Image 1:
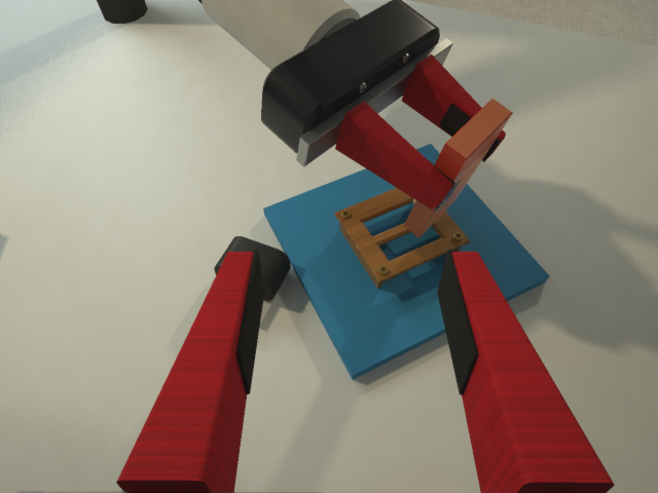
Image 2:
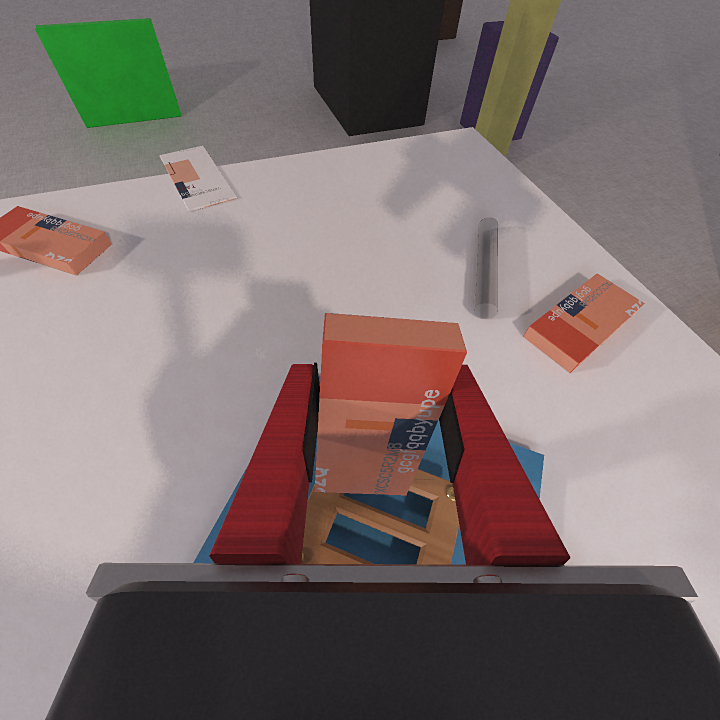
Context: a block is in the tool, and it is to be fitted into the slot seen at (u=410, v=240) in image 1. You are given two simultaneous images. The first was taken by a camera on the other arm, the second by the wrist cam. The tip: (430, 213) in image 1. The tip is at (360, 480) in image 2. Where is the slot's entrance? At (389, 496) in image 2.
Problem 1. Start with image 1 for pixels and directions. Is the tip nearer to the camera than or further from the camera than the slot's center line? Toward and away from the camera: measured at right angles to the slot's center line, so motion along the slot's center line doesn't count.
further
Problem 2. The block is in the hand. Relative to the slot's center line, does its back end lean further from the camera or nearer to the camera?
nearer
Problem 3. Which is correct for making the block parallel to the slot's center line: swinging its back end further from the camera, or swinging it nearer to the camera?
further
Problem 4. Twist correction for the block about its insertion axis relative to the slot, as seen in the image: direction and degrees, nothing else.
clockwise 20.7°
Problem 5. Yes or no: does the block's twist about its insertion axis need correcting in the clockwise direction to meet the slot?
Yes
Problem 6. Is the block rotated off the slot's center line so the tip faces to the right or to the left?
left
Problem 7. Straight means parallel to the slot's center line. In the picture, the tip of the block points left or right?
left
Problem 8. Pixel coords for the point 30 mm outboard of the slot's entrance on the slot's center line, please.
(417, 210)
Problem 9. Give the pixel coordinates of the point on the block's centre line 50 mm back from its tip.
(457, 166)
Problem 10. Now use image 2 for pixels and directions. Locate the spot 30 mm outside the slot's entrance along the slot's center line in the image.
(397, 476)
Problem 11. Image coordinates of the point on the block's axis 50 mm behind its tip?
(377, 404)
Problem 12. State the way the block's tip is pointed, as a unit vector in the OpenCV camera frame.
[-0.11, 0.70, 0.70]
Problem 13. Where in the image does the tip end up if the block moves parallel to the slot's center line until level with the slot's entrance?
(359, 491)
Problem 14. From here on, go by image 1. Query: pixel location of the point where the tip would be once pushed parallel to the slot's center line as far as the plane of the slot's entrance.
(425, 229)
